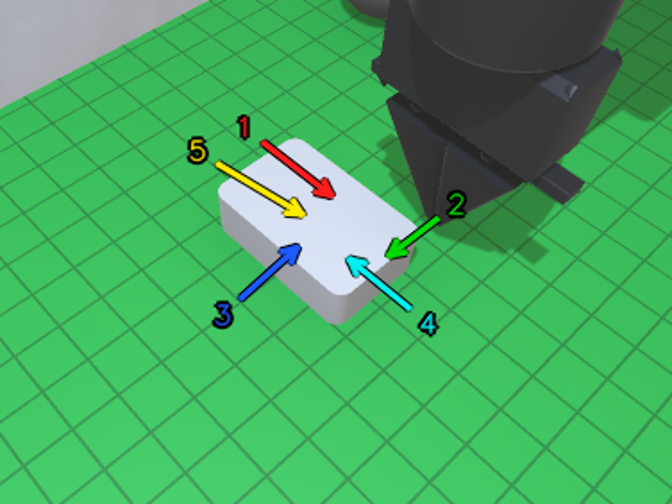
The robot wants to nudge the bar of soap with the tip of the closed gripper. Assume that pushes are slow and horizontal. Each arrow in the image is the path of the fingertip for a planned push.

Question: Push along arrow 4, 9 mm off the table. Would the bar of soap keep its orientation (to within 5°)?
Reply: Yes.
